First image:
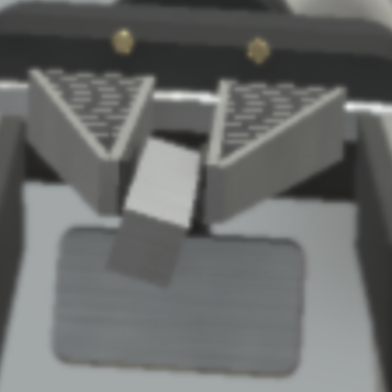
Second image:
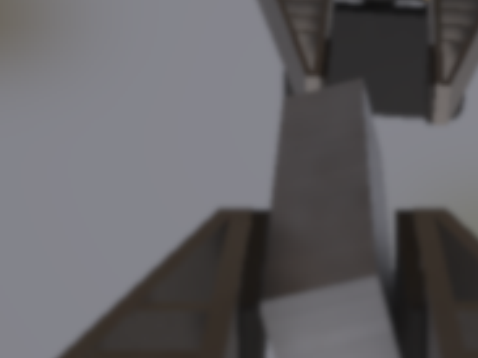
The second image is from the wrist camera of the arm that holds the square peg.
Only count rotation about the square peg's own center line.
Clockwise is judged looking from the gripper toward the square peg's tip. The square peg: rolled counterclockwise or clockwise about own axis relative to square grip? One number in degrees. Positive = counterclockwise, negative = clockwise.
14.3
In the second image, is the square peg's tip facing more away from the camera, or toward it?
Away
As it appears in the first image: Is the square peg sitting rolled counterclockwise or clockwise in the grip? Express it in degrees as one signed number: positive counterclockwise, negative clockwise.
-14.3
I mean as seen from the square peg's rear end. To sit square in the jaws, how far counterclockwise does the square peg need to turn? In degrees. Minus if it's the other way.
-14.3
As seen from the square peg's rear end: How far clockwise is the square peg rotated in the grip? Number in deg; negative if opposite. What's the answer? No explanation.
-14.3
